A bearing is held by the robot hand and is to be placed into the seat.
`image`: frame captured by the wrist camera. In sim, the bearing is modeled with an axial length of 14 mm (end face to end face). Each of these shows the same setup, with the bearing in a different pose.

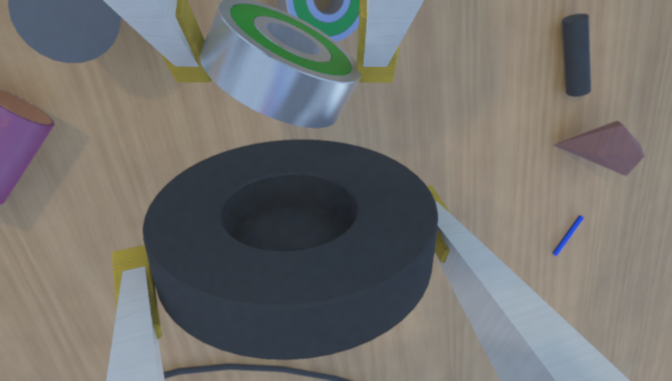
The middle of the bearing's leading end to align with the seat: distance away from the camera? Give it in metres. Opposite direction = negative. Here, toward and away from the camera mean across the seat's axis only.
-0.0047
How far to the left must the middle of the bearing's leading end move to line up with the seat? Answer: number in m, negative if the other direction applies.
-0.0024
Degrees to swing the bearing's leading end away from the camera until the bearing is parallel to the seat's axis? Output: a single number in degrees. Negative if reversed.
-5

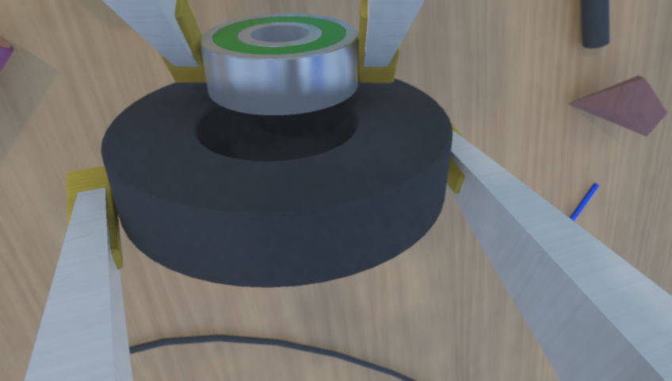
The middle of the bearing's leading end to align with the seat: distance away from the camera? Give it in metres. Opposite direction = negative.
-0.0119
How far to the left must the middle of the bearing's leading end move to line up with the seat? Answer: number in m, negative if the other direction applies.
+0.0024
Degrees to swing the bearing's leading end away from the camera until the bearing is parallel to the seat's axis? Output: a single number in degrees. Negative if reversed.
-1

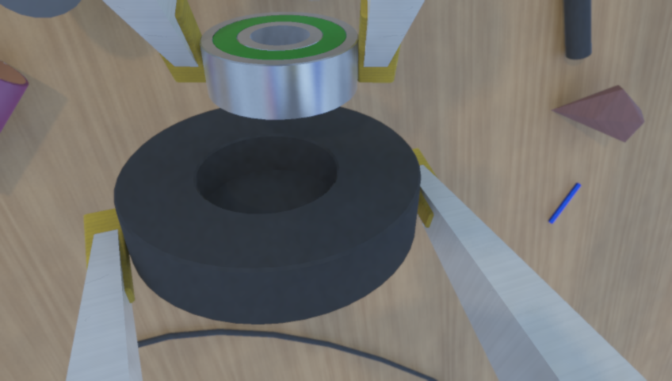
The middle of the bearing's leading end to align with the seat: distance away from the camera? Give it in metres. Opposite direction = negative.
-0.0037
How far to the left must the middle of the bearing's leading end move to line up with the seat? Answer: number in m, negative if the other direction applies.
+0.0066
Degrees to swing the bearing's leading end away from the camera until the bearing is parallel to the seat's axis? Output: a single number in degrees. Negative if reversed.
0

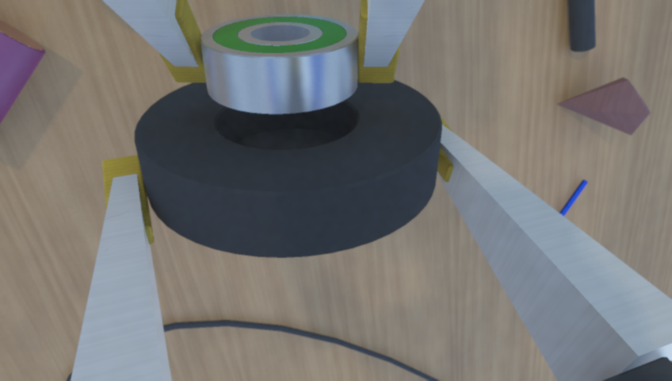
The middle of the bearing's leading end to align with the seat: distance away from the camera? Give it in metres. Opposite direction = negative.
+0.0048
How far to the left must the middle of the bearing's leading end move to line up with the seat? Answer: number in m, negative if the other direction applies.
-0.0006
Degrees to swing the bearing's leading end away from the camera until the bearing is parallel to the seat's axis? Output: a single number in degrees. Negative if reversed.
0

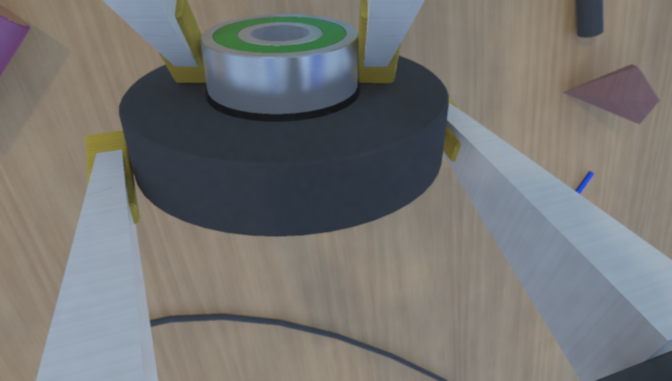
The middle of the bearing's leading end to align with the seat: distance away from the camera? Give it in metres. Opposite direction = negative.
0.0000
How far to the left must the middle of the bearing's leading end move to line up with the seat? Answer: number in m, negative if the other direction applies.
0.0000
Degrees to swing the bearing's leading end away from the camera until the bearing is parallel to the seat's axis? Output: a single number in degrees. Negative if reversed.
0
